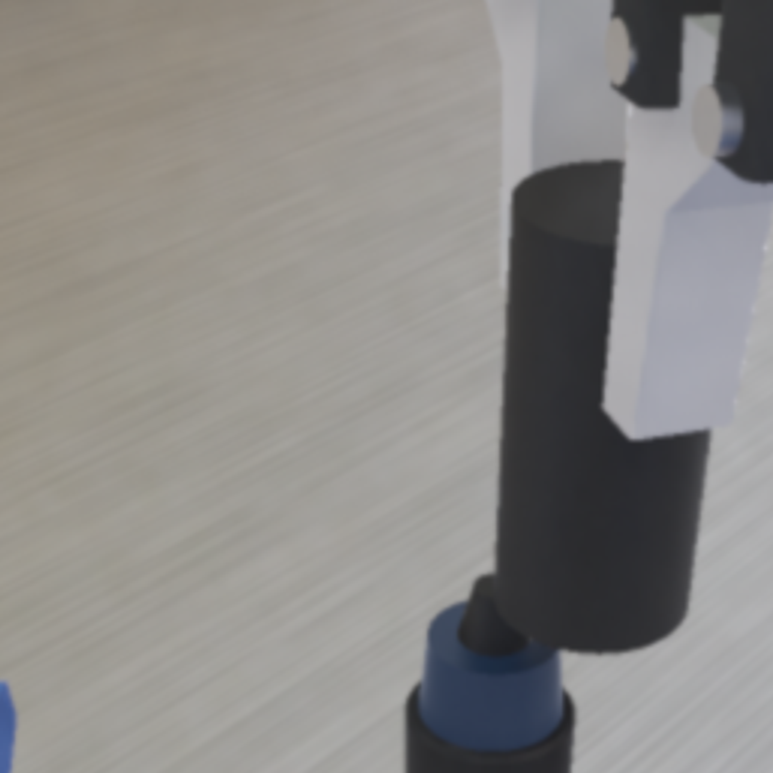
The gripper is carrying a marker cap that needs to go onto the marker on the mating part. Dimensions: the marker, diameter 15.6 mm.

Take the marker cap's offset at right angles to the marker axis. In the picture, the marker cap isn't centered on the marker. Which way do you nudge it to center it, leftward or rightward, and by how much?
Leftward, 9.6 mm

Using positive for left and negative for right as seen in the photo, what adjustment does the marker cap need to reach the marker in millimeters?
+9.6 mm

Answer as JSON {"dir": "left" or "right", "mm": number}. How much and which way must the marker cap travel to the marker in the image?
{"dir": "left", "mm": 9.6}

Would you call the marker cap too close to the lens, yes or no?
Yes

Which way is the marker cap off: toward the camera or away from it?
Toward the camera, 1.8 mm.
